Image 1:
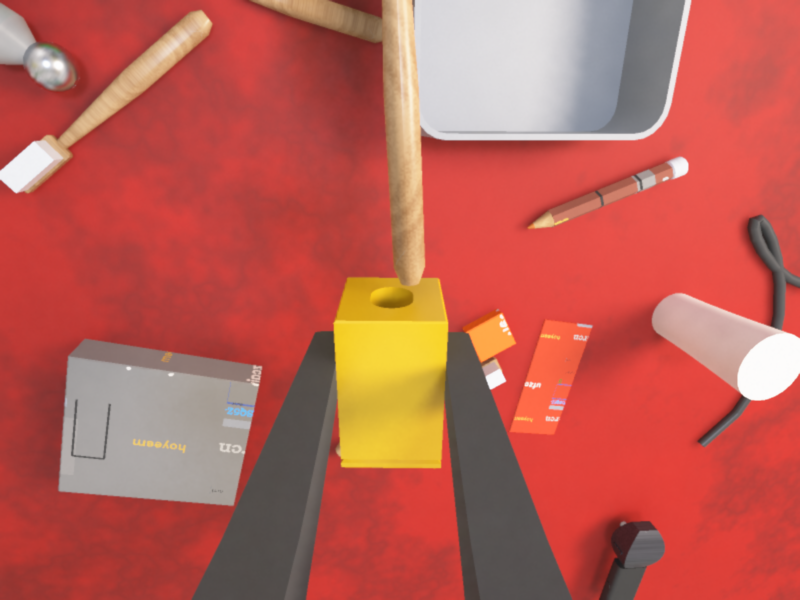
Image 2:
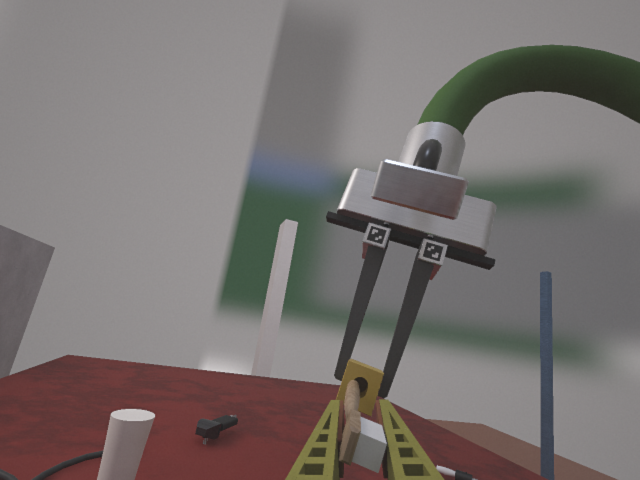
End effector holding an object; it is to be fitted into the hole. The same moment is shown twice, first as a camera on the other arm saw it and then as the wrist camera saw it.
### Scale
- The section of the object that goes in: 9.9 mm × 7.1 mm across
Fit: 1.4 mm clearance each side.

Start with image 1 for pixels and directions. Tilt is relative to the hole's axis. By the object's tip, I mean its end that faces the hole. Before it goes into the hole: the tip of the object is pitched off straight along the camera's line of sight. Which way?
Toward the lens
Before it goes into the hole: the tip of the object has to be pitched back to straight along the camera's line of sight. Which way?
Away from the lens
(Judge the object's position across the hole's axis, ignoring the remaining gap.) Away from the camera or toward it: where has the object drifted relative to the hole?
Away from it
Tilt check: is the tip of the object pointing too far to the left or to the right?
right
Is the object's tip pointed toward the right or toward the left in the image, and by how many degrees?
Toward the right, 3°
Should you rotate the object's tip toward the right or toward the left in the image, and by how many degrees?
Toward the left, 3°
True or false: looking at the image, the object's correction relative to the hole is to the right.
False
